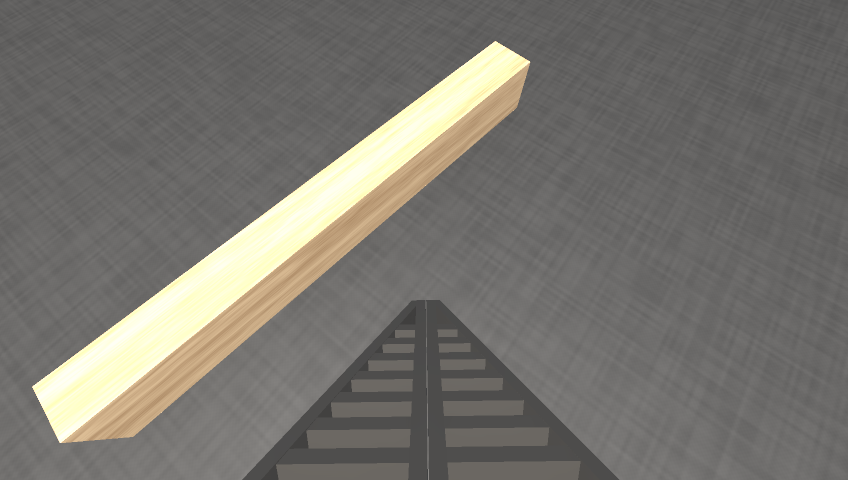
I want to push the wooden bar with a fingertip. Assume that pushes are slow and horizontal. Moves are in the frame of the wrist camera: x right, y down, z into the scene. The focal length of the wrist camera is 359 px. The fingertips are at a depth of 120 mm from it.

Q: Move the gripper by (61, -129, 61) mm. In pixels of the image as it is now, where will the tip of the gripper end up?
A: (545, 33)

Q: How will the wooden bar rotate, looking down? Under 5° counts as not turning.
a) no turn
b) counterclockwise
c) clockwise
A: a

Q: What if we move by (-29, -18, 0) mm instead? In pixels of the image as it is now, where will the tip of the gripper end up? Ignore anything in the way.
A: (338, 261)

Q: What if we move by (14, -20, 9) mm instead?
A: (464, 254)

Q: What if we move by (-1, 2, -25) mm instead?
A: (423, 340)
